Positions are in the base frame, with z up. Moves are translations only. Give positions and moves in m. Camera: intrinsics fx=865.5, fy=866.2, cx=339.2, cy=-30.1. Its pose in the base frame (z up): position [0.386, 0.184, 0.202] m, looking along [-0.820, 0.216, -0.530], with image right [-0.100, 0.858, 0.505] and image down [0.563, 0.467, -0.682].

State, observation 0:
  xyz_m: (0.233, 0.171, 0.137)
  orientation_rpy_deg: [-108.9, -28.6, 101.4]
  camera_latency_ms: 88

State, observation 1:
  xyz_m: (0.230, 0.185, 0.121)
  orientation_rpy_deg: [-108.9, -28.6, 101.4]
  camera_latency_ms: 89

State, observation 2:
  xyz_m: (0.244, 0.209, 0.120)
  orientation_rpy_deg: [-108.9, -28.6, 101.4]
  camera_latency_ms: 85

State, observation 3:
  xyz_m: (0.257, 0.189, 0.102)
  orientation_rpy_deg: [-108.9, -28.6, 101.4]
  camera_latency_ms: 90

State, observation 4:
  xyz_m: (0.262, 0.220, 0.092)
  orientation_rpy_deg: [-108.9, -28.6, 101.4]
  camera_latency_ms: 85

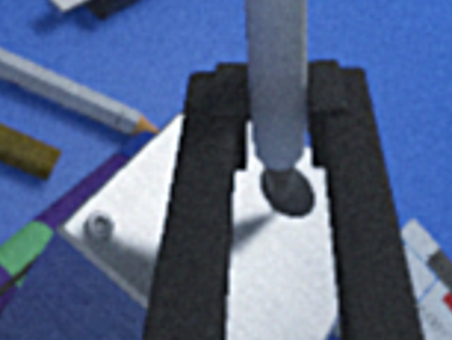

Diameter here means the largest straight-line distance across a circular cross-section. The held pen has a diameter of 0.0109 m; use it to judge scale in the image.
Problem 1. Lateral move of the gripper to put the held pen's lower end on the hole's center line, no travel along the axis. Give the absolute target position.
(0.256, 0.221, 0.092)

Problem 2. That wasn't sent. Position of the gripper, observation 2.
(0.244, 0.209, 0.120)
